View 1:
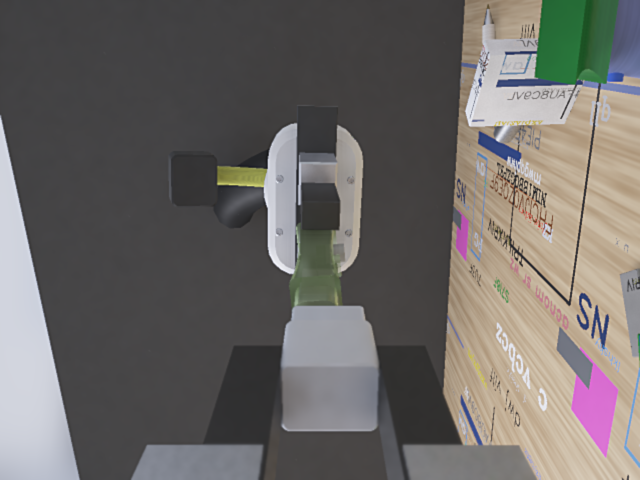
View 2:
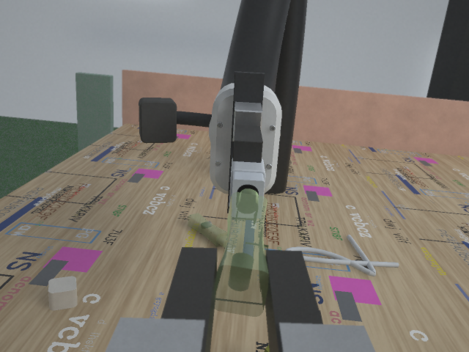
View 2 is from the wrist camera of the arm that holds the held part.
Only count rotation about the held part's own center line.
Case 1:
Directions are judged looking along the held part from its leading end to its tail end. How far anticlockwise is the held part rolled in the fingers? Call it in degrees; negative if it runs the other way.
7

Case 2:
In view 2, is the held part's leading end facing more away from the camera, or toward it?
away

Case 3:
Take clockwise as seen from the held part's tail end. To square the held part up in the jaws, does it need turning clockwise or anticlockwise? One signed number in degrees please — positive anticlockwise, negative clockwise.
7

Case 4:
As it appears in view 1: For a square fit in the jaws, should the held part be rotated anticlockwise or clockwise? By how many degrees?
clockwise, 7°
